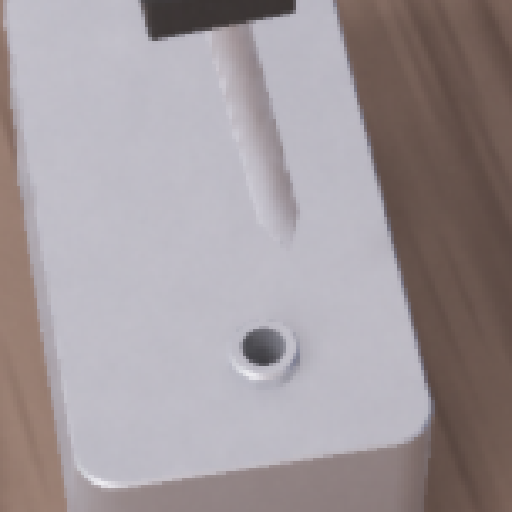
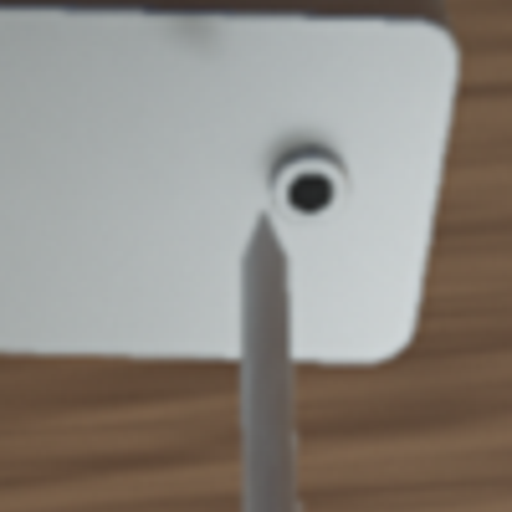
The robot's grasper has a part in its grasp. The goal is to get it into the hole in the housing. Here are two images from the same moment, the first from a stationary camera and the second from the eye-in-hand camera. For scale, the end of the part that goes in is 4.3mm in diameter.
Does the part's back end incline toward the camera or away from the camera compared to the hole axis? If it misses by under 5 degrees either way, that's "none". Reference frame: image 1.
none
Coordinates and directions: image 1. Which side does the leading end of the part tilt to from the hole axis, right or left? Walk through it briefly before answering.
Leading end at (287, 249)
30 mm back along its center line: (240, 73)
If it were straight, that would be at (292, 69)
The difference has a component of 51.7 px left
At about 10.35 px/mm, that's 51.7 / 10.35 = 5.0 mm
Its back end leans asin(5.0 / 30) = 10° that way, so its leading end points right
Final answer: Right
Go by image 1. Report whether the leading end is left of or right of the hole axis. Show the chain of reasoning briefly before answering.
Leading end at (287, 249), hole at (263, 346)
Gap along the axis ≈ 9.4 mm
Pushed straight in, it lands at (286, 300)
Its miss has a component of 21.7 px right
Scale that way ≈ 9.47 px/mm
Offset = 21.7 / 9.47 = 2.3 mm
Final answer: Right
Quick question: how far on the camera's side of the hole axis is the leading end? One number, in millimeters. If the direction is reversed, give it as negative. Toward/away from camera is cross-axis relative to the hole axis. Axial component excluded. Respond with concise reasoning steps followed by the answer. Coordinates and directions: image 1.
Image 1: leading end at (287, 249), hole at (263, 346)
Image 2: leading end at (263, 212), hole at (310, 192)
Let g be the gap along the axis, d the offset away from image 1's camera, and s the offset to the right in image 1
s ≈ 2.3 mm
In image 1 it looks 10.0 mm out along the axis: 0.55 g + 0.84 d - 0.01 s = 10.0
In image 2 it looks 1.1 mm out along the axis: 0.52 g - 0.35 d - 0.78 s = 1.1
Solving: g = 9.4 mm, d = 5.8 mm
Final answer: -5.8
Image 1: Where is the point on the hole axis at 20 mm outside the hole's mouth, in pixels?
(265, 235)
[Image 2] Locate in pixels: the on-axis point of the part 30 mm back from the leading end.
(269, 464)
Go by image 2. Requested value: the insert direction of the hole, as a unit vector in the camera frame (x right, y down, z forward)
[0.00, -0.69, 0.72]
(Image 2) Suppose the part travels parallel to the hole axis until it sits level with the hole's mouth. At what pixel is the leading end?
(258, 159)
